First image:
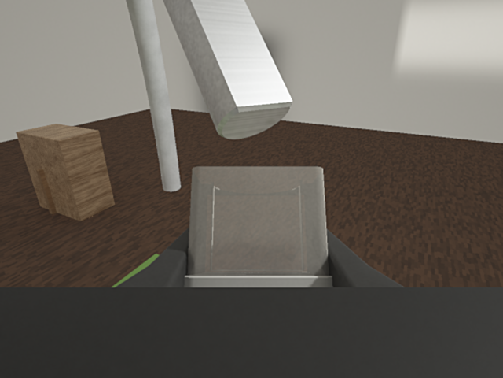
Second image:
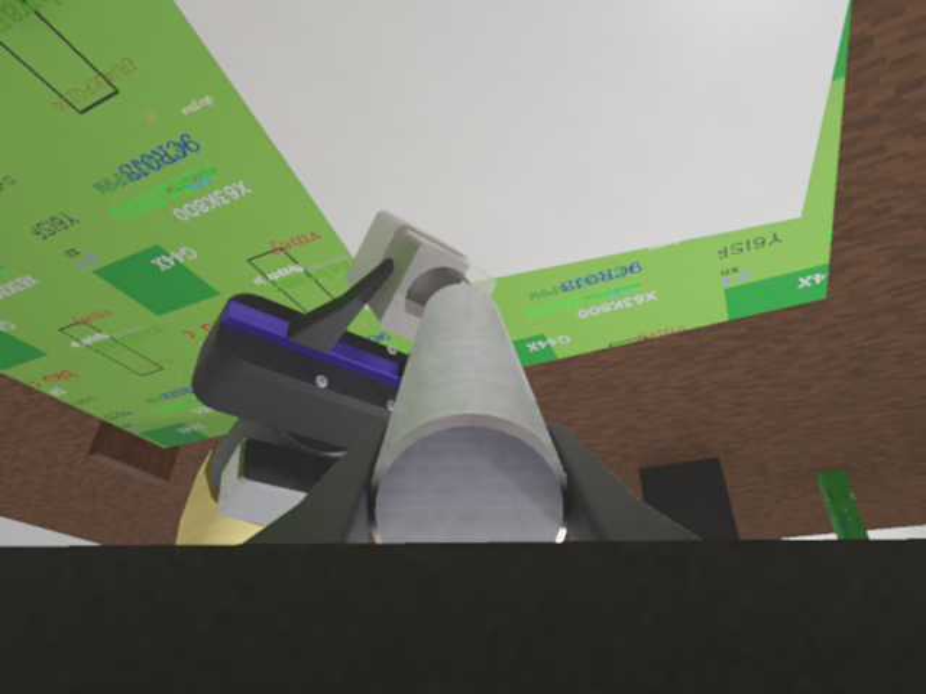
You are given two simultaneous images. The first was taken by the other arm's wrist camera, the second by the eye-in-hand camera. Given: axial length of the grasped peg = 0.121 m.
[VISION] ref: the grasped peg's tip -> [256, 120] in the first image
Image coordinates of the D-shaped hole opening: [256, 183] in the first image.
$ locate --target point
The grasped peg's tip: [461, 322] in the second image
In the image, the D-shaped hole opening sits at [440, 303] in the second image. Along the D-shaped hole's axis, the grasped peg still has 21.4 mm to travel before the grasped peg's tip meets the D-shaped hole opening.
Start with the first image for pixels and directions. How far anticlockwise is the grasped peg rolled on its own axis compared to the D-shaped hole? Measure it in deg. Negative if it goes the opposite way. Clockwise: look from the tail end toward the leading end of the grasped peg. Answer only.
29
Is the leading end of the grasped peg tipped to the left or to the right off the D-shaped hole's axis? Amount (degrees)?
22° right
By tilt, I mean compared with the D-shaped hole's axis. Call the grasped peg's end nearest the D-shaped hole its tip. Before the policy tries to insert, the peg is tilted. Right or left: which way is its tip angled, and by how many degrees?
Right, 22 degrees
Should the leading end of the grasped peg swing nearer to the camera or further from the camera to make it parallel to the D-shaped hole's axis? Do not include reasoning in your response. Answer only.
Nearer
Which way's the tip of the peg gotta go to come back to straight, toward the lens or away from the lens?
Toward
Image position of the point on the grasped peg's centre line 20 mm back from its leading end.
[233, 69]
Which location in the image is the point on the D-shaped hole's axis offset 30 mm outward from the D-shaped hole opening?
[256, 96]
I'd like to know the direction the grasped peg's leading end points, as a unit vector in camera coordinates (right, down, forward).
[0.38, 0.91, -0.19]
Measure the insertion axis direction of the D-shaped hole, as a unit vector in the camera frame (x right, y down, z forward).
[0.00, 0.97, -0.24]
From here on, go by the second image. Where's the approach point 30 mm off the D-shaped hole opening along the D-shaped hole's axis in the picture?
[470, 331]
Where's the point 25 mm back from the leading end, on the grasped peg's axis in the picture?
[461, 339]
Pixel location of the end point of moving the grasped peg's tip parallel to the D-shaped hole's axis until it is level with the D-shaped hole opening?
[440, 303]
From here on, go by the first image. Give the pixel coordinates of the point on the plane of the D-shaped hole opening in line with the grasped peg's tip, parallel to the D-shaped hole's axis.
[256, 183]
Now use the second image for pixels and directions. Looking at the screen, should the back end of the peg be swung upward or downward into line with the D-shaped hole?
downward
